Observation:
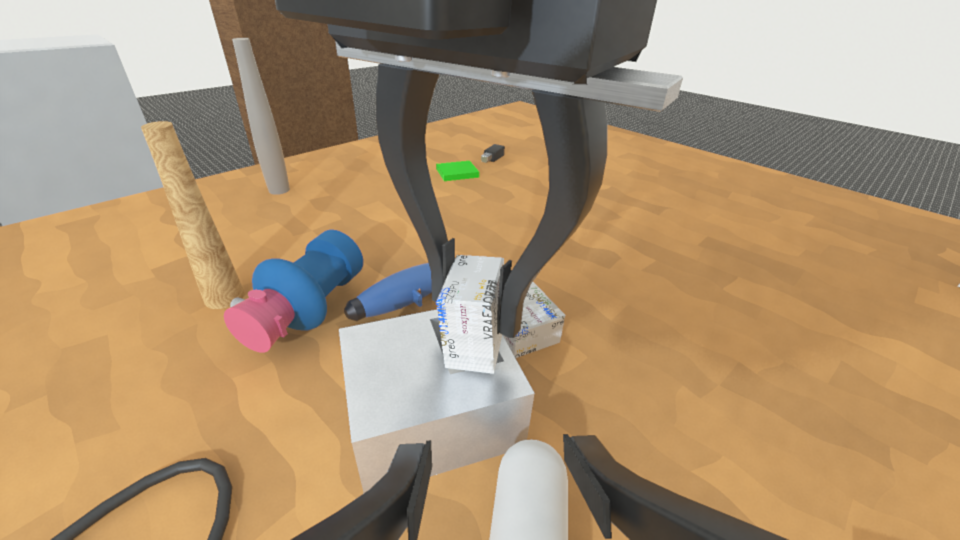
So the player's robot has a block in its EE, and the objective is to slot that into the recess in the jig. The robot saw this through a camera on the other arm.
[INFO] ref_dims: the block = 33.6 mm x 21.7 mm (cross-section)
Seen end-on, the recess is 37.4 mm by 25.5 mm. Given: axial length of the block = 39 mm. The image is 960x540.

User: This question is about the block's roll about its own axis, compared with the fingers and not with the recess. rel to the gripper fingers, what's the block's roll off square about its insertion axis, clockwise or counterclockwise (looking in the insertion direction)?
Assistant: counterclockwise

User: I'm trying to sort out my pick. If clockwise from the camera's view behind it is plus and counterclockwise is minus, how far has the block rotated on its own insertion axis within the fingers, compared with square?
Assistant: -22°

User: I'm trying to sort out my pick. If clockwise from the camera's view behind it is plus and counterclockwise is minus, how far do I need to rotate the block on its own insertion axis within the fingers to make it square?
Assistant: 22°

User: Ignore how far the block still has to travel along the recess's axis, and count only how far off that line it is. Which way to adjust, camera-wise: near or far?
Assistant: Far.

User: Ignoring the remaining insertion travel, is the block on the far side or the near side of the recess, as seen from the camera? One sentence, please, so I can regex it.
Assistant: It is on the near side.

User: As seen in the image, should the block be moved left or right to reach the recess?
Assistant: Left

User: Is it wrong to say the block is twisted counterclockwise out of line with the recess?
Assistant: Yes

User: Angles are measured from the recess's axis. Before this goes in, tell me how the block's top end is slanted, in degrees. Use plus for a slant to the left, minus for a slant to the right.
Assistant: +5°

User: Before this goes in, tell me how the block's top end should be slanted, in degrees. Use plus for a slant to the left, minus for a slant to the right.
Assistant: -5°
